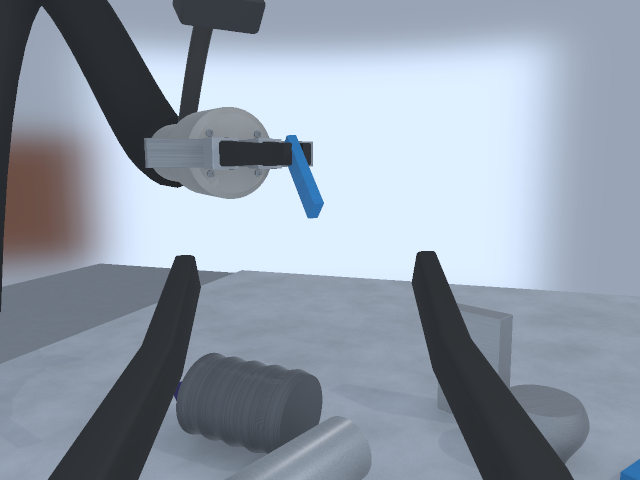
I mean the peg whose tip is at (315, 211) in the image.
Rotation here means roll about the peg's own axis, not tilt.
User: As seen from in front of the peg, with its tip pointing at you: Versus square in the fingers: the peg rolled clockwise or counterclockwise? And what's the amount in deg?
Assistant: counterclockwise, 7°
